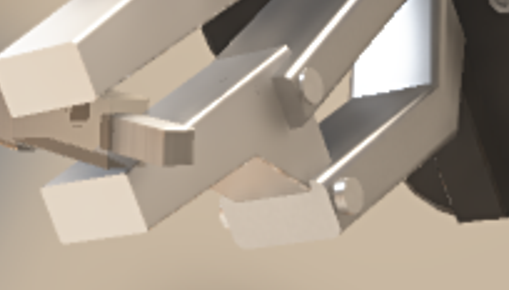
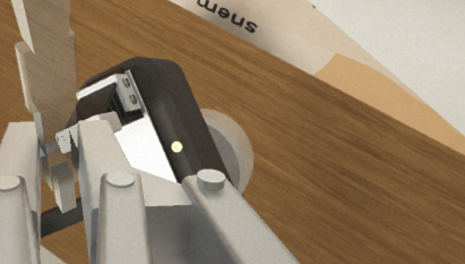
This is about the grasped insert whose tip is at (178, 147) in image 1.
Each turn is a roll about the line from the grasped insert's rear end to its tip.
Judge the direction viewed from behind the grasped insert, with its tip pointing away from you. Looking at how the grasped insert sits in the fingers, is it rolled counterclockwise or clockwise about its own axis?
counterclockwise
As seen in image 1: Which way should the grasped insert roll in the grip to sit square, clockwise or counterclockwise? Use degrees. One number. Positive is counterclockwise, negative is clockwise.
+24
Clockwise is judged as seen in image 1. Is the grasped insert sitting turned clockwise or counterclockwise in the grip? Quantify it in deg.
24 deg clockwise
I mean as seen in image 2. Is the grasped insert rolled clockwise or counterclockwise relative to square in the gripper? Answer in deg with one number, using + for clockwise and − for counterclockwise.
-24
